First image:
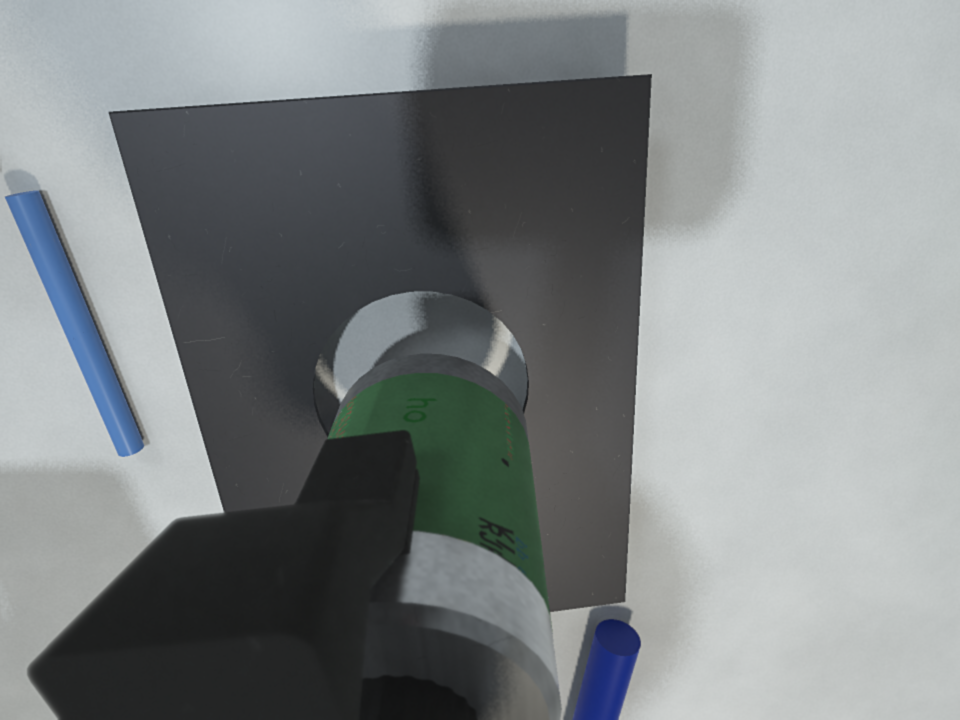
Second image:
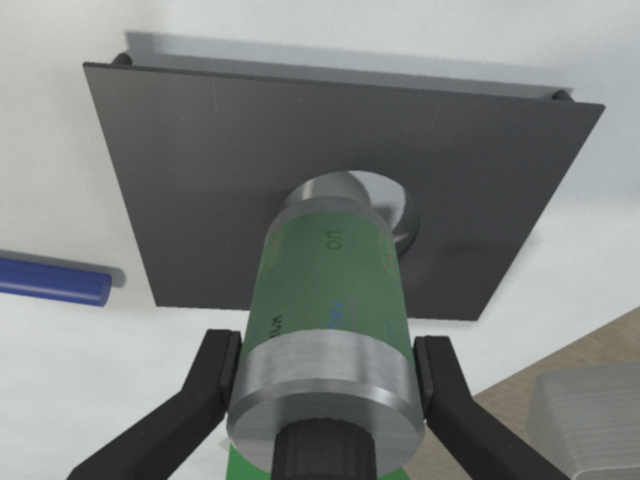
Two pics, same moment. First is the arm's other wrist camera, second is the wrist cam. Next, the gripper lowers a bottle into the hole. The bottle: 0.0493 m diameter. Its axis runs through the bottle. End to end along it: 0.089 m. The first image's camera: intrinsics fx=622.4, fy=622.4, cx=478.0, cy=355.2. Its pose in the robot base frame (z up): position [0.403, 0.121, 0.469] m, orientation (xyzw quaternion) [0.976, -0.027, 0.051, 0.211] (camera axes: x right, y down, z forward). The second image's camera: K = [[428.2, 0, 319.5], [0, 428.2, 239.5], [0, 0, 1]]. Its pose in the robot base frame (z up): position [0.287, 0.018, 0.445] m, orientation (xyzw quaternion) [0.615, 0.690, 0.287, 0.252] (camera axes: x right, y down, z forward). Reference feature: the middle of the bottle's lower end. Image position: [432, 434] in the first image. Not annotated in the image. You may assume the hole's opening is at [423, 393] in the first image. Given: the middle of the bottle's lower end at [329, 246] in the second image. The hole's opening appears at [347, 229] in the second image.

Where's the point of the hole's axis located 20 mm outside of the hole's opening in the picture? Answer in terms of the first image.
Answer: [425, 432]

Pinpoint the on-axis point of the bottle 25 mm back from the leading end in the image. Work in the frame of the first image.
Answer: [424, 498]

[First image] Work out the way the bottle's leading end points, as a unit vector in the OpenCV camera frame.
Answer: [0.00, -0.46, 0.89]

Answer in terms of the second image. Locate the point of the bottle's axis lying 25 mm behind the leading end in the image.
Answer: [328, 293]

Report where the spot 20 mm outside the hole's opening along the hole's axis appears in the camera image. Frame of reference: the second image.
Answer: [350, 267]

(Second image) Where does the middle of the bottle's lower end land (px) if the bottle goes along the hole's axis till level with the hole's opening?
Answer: [329, 231]

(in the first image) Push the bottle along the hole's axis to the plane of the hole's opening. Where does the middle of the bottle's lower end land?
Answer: [430, 417]

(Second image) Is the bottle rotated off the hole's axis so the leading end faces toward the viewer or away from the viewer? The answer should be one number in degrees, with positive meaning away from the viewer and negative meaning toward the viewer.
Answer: +7

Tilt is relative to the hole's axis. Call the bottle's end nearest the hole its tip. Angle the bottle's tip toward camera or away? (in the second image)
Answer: toward

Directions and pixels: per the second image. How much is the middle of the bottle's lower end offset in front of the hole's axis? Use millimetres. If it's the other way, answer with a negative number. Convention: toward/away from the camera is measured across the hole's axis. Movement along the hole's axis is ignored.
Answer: -0.2

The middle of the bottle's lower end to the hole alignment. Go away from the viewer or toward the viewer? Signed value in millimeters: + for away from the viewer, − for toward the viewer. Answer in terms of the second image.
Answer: -0.2

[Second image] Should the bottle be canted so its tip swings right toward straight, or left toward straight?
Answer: Left
